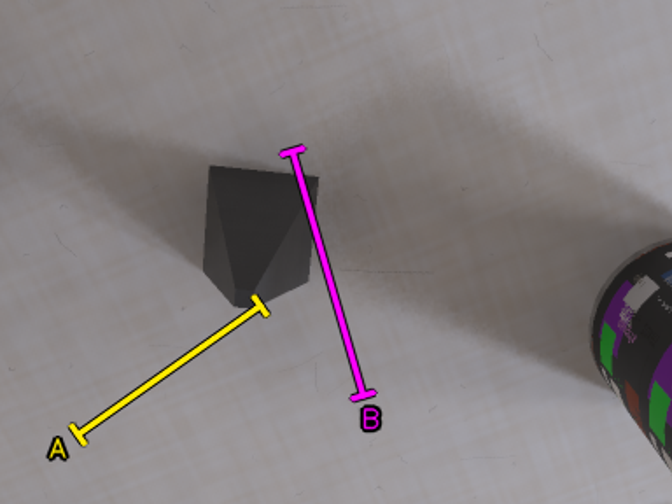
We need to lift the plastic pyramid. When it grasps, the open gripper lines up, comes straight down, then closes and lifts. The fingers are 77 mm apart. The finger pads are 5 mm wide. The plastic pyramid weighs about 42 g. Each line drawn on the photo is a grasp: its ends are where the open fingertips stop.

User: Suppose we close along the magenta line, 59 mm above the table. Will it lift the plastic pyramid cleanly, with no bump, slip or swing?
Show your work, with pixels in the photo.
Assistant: Open fingertips: [292, 151] and [363, 395]
Way in: clear.
Between the pads: nothing. They close 10 mm to the side of it.
Answer: No
